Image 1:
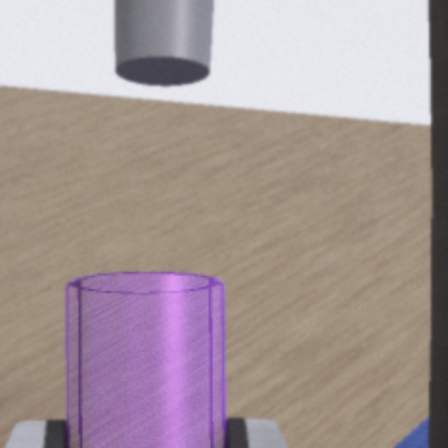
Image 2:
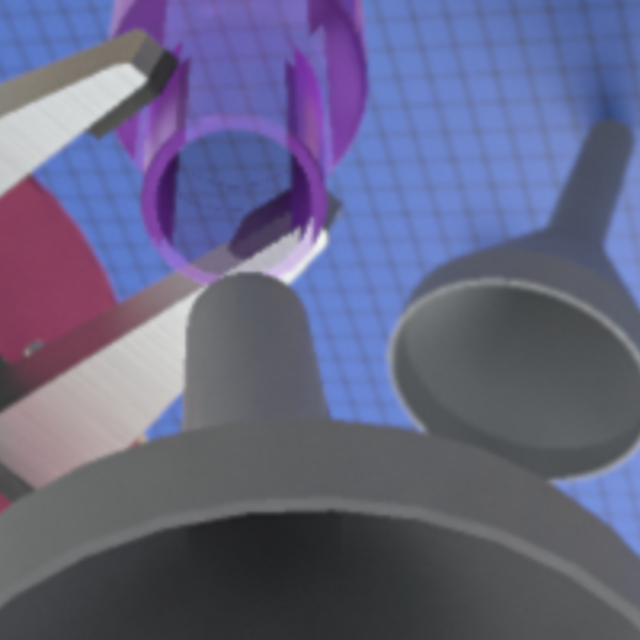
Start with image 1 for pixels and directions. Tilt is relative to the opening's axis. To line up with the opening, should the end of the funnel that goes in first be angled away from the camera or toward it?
away

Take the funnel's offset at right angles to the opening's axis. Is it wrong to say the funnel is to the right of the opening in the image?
No

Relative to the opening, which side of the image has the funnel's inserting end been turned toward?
Left

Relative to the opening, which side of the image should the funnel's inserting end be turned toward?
Right
